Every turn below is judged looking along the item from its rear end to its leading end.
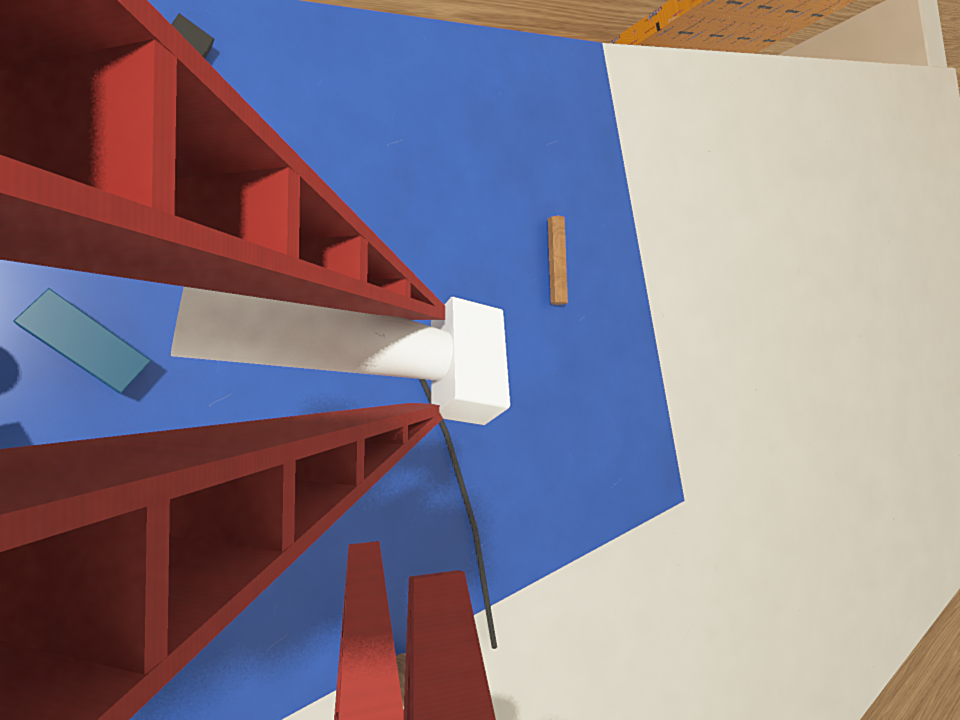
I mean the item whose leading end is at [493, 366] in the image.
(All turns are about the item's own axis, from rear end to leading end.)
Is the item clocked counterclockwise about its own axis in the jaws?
yes
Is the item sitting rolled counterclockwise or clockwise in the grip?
counterclockwise
